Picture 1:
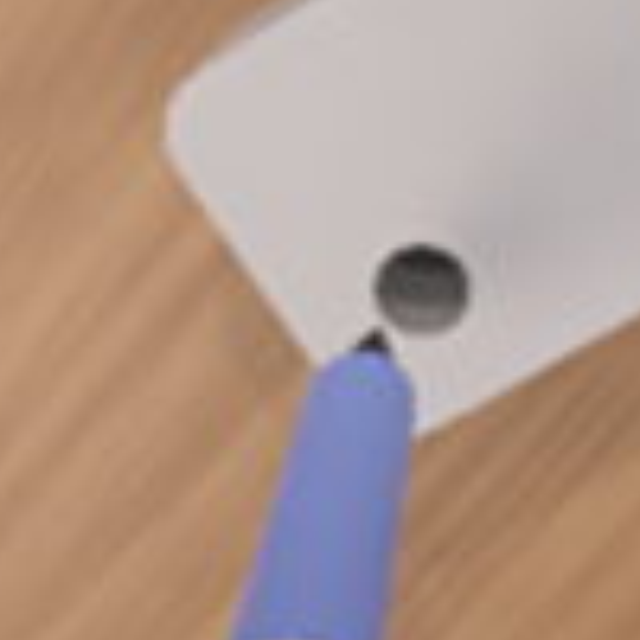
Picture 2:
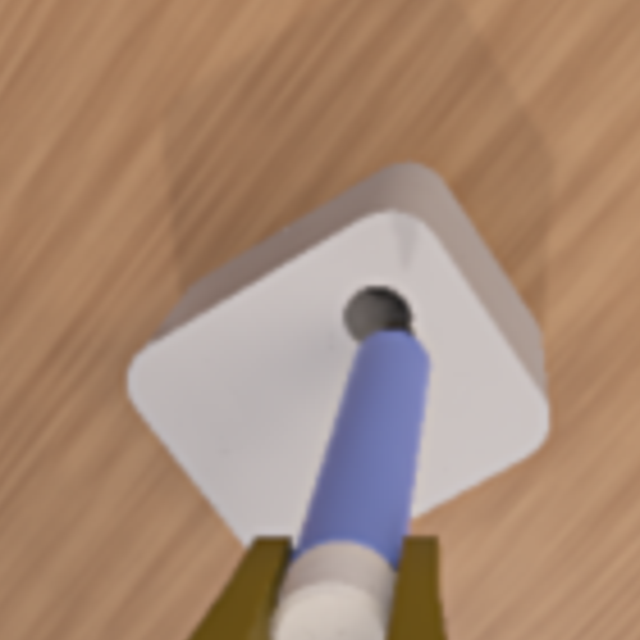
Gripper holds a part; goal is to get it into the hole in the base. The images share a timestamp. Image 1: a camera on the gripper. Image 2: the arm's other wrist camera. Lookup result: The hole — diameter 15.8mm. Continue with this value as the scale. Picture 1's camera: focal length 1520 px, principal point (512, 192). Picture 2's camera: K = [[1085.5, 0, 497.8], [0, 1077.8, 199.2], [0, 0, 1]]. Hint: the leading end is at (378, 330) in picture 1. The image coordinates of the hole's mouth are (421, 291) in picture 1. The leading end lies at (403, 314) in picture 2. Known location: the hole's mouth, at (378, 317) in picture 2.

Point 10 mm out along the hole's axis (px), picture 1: (418, 313)
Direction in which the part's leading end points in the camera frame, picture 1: [0.00, -0.29, 0.96]
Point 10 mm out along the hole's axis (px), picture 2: (373, 335)
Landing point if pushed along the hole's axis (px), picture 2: (406, 302)
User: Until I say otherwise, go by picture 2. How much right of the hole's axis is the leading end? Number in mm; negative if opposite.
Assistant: 5.3
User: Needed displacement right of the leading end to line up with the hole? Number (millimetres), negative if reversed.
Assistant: -5.3
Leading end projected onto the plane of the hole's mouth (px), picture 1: (382, 313)
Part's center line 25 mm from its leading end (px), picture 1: (363, 397)
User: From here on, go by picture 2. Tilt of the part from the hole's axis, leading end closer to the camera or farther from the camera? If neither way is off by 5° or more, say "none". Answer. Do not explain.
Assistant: none
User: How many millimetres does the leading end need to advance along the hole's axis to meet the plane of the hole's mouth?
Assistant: Hard to tell at this size: roughly 0 to 20 mm. A closer look would settle it.
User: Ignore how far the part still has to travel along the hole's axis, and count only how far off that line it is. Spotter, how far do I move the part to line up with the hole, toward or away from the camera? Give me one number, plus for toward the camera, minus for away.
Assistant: -5.3 mm
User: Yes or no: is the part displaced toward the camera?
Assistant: Yes
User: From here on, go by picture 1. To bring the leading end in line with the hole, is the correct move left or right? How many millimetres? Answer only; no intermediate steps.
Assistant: 5.5 mm right
